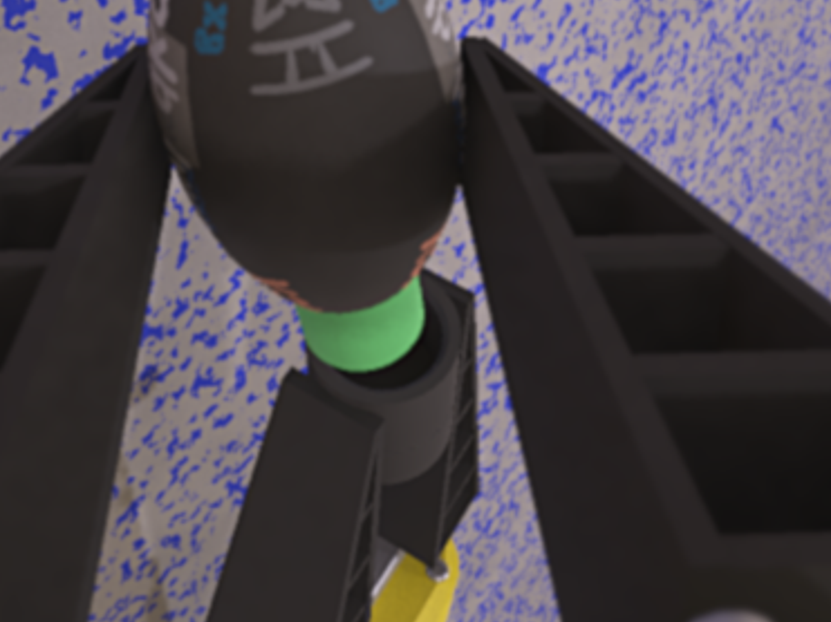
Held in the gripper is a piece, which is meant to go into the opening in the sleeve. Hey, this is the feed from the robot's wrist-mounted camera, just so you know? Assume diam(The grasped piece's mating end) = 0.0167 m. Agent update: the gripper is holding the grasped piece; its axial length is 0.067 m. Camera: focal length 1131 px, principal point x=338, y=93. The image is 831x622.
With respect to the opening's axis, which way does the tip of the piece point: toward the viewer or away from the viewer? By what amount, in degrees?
5° toward
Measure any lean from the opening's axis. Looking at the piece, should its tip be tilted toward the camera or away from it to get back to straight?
away
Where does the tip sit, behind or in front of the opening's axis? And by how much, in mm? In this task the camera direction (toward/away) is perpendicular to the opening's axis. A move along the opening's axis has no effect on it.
10 mm in front
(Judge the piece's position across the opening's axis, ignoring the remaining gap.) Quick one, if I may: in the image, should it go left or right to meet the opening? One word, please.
right
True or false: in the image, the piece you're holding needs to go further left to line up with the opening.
False
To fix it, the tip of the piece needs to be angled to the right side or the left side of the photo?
It needs to be angled to the left side.
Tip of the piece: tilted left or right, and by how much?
Right by 7°
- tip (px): x=362, y=320
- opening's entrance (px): x=382, y=330
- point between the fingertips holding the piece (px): x=313, y=106
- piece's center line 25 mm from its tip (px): x=335, y=201
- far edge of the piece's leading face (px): x=363, y=273
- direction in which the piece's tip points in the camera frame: [0.15, 0.72, 0.68]
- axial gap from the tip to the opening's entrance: 21 mm
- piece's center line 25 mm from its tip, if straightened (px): x=360, y=214
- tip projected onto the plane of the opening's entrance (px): x=364, y=390
